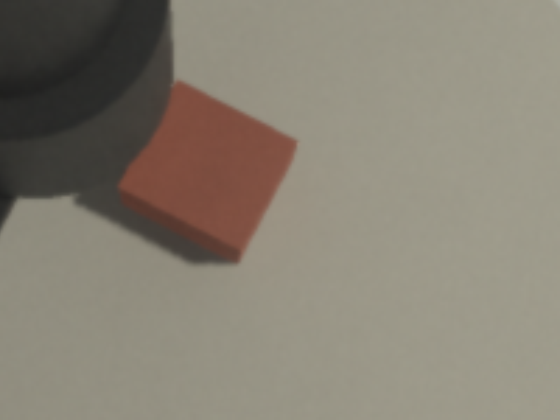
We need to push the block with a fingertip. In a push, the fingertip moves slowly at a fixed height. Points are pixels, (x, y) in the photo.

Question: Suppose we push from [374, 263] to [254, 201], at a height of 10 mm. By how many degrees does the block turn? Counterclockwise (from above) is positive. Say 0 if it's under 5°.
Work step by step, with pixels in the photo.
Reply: In the photo, it goes mostly left.
The center of mass is at [208, 173].
The push's line passes through the center of mass.
Pushing left, through the center of mass, slides it with almost no turn.
Answer: 0
